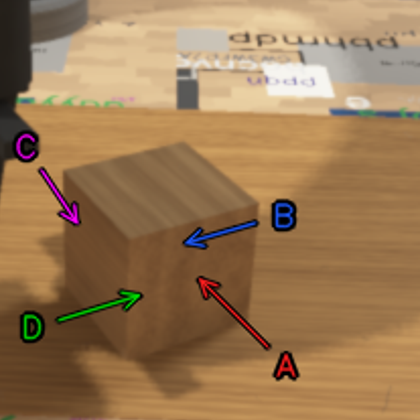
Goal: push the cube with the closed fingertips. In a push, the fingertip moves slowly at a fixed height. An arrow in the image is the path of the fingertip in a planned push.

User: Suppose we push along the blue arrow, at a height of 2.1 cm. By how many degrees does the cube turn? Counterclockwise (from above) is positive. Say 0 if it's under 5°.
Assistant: 0
